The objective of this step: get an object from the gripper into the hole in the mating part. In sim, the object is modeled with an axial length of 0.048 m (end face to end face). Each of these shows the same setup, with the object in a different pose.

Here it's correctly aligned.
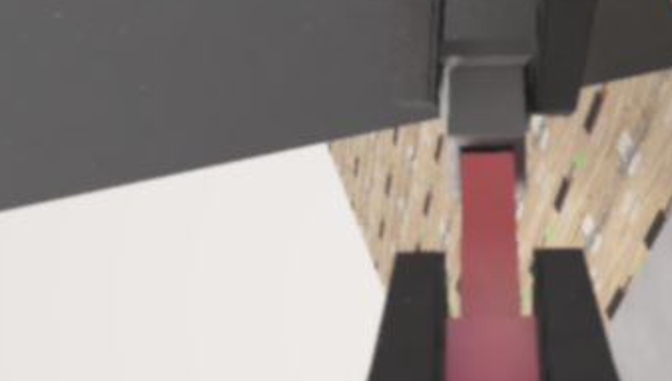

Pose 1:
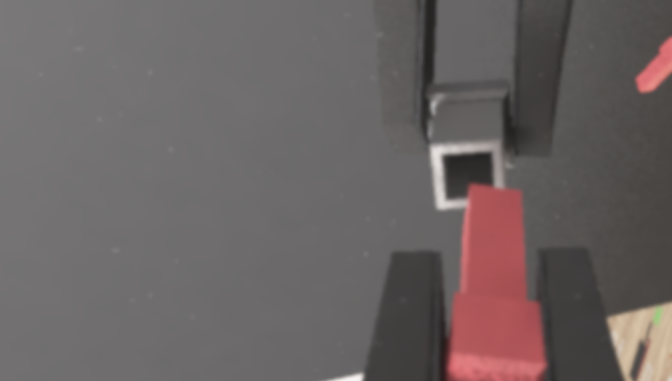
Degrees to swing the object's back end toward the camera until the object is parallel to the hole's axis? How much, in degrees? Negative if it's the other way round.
0.0
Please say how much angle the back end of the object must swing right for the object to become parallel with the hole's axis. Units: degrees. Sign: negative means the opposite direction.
0.0
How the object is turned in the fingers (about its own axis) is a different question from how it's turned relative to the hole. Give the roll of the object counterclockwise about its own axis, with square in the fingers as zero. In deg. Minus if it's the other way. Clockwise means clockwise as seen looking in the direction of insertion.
-9.3
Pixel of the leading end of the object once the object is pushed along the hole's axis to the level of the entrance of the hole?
(491,176)
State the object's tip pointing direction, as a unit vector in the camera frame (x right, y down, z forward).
[0.01, -0.52, 0.85]
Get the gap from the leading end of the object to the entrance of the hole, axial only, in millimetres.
11.8

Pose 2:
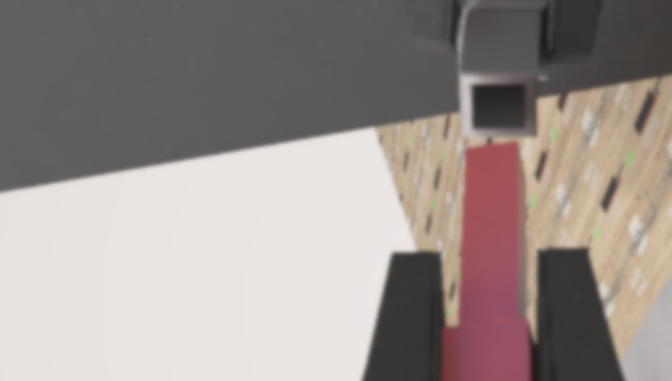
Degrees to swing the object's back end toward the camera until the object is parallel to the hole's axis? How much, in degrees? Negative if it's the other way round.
4.3
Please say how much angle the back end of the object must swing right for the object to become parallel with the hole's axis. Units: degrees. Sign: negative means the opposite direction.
-1.7
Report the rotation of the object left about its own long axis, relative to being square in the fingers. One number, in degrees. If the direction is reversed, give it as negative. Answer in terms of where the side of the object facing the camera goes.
9.7
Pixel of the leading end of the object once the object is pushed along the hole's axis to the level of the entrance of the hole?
(498,127)
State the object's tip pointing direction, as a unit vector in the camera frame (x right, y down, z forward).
[0.02, -0.76, 0.65]
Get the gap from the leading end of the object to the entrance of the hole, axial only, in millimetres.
8.4

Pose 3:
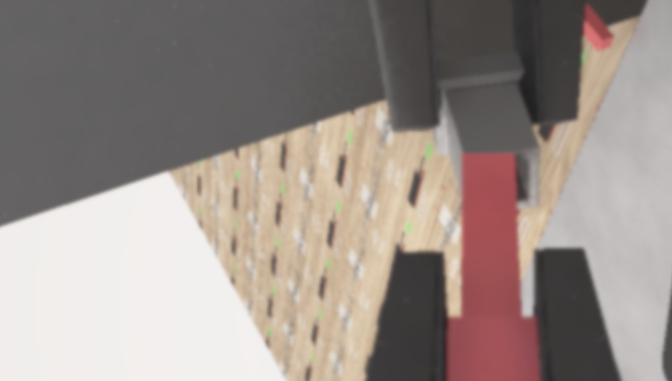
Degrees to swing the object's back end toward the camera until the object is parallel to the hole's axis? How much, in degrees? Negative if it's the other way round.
-2.9
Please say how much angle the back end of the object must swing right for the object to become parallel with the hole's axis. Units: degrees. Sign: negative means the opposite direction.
9.9
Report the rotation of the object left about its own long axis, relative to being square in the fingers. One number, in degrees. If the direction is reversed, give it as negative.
-2.3
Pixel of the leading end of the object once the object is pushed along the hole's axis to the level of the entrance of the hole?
(484,165)
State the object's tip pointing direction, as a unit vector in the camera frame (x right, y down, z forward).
[-0.01, -0.71, 0.71]
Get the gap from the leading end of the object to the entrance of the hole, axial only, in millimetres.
2.0

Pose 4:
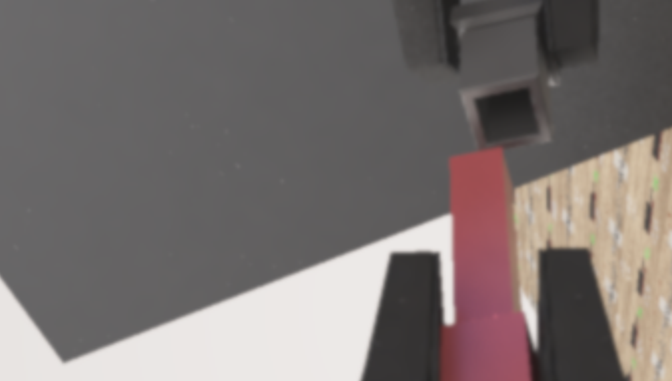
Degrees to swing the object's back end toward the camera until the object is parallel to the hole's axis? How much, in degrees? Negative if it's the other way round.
4.4
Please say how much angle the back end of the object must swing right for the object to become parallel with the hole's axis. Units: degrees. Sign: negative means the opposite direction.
-2.1
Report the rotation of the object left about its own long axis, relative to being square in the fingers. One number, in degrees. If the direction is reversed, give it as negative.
11.6
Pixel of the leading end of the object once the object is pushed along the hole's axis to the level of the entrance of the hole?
(481,158)
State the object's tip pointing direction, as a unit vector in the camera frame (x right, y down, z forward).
[-0.03, -0.72, 0.70]
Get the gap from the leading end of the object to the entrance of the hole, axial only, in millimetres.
3.3

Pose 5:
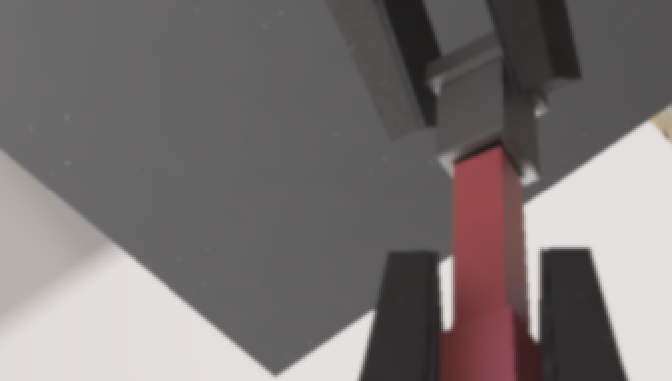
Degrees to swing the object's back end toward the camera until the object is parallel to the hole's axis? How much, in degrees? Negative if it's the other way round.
0.0
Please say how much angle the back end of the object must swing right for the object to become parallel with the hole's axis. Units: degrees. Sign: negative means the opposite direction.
0.0
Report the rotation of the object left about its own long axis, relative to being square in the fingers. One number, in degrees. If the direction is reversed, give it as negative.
25.9
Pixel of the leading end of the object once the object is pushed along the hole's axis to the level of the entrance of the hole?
(488,167)
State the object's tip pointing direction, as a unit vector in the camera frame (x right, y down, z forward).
[-0.01, -0.71, 0.71]
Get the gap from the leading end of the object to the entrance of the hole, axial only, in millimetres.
1.3

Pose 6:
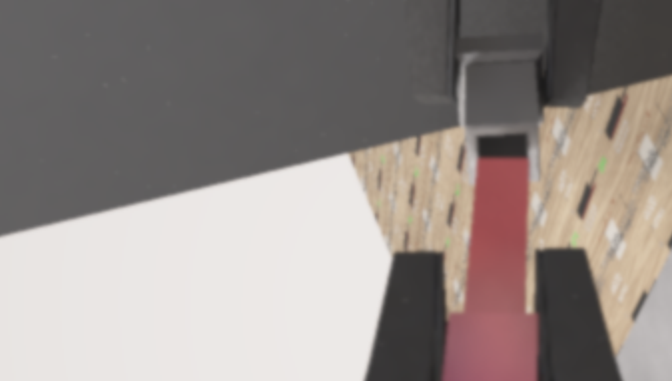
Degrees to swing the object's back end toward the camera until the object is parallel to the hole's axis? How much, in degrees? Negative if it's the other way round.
-1.9
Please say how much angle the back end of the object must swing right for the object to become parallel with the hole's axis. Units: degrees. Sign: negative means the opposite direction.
3.2
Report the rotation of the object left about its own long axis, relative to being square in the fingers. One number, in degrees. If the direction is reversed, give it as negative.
-0.1
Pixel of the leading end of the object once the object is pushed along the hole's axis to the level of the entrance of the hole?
(501,137)
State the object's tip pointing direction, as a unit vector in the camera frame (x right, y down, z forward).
[0.05, -0.68, 0.73]
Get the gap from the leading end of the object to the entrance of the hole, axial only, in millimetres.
10.3
